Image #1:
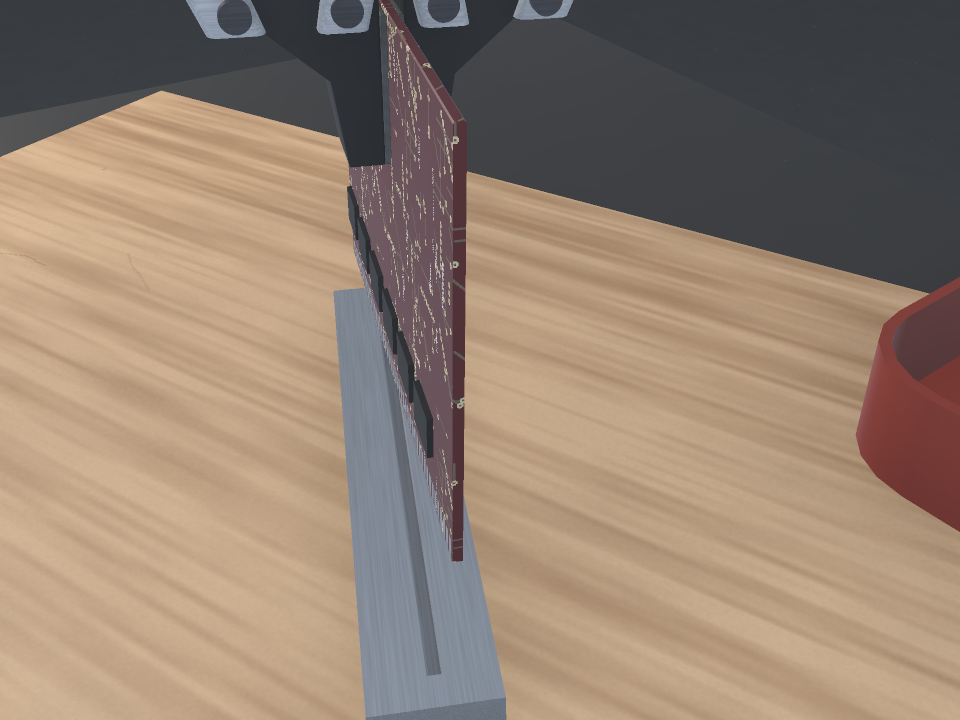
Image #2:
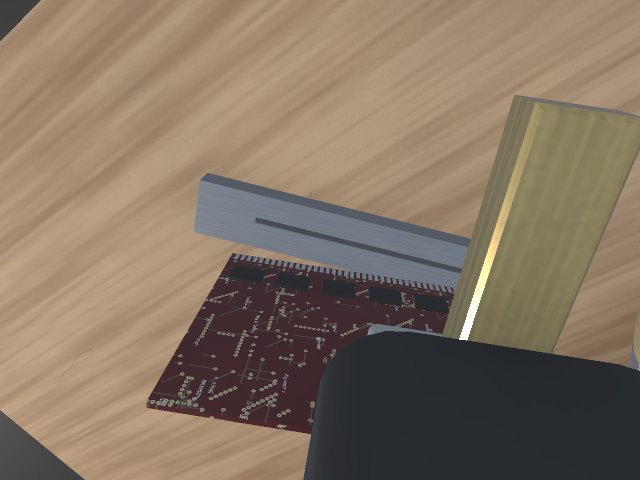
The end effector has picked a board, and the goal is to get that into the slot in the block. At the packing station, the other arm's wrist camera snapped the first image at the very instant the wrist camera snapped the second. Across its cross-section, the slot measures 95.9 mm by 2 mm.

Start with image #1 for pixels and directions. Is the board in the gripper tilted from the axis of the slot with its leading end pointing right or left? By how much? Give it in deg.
left, 2 degrees
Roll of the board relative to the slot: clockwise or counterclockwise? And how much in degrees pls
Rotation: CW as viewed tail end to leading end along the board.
counterclockwise, 6 degrees
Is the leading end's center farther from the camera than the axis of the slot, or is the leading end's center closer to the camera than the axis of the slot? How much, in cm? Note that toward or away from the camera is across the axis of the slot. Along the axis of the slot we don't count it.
farther, 0.29 cm
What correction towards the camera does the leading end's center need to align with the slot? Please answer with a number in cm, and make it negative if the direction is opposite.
0.29
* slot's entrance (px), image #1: x=405, y=471
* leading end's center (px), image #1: x=397, y=376
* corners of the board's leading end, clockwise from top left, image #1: x=355, y=257, x=362, y=257, x=459, y=550, x=448, y=551
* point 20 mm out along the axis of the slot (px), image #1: x=398, y=388
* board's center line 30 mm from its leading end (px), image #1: x=392, y=230
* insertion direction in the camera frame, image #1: [0.02, 0.82, 0.58]
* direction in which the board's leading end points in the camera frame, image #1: [-0.02, 0.82, 0.57]
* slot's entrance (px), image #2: x=380, y=251
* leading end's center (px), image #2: x=374, y=277
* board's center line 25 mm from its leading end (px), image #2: x=378, y=319
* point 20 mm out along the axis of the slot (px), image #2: x=383, y=278
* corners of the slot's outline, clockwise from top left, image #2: x=261, y=219, x=500, y=278, x=498, y=283, x=260, y=223
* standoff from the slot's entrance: 2.05 cm
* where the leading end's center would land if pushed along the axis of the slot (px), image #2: x=373, y=249
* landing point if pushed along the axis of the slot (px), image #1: x=404, y=461
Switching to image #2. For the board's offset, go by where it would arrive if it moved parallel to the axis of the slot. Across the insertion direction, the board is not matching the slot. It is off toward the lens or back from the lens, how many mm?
Toward the lens, 1.1 mm.
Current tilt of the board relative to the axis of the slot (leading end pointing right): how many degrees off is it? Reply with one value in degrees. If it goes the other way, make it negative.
-1
